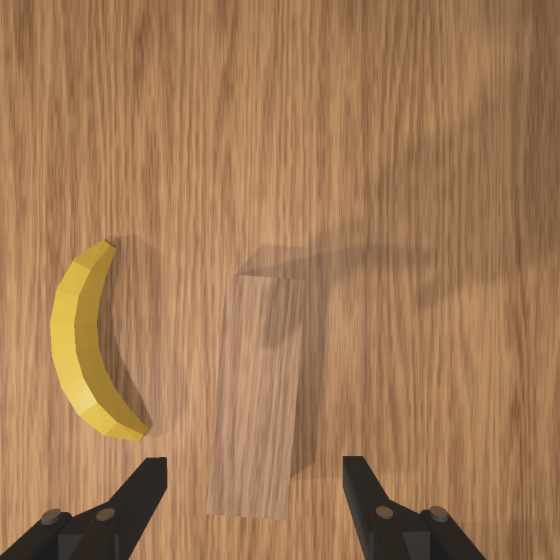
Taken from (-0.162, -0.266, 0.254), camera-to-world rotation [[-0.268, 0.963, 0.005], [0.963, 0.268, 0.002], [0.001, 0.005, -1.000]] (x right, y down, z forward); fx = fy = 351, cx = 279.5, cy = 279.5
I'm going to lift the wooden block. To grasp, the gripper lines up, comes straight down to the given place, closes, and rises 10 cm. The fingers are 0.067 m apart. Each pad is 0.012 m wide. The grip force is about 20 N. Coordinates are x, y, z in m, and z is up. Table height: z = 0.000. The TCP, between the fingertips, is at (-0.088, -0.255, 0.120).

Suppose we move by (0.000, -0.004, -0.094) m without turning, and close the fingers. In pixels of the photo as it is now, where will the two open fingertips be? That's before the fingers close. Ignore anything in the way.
(207, 390) and (311, 390)

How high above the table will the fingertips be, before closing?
0.026 m

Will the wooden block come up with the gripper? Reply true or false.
true

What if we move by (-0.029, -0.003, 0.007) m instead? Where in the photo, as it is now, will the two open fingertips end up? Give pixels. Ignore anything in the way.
(175, 405) and (359, 404)

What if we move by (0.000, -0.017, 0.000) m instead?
(125, 461) and (300, 460)
